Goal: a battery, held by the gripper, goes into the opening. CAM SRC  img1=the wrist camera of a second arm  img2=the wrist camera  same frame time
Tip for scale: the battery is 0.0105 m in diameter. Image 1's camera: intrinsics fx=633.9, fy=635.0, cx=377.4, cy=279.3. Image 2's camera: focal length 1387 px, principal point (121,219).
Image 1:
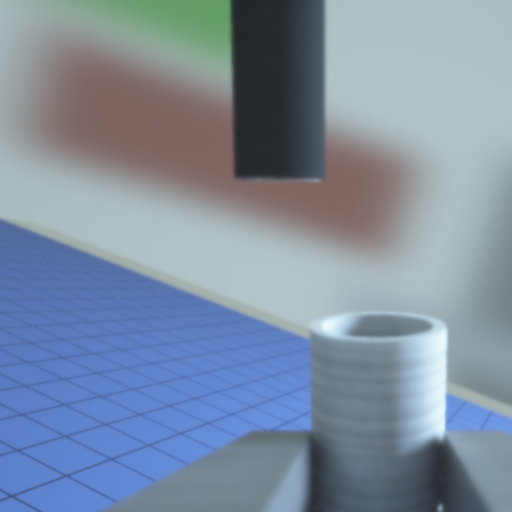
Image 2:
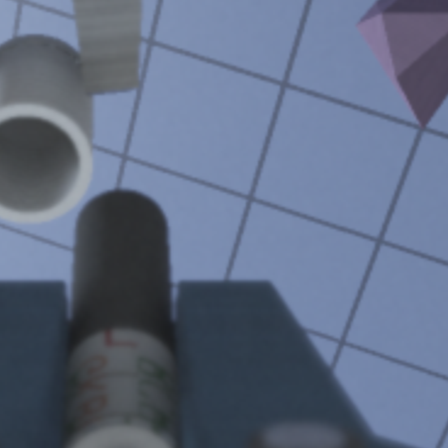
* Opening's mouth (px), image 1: (377,325)
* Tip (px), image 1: (280,180)
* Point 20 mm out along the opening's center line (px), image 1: (377,152)
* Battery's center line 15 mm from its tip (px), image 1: (278,45)
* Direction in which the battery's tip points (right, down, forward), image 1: [-0.01, 0.99, 0.14]
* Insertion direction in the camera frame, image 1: [0.00, 0.99, 0.14]
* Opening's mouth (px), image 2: (27,165)
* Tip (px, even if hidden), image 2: (121,229)
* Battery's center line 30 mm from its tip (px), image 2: (121,378)
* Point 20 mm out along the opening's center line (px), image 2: (17,241)
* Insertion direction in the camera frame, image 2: [-0.01, -0.46, 0.89]
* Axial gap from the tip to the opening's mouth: 17 mm
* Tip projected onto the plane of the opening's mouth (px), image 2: (120,165)
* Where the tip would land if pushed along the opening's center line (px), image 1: (283,322)
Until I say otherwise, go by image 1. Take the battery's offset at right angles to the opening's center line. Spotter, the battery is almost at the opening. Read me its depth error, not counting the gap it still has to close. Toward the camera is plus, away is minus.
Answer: -2 mm
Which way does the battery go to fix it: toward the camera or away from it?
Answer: Toward the camera, 2 mm.
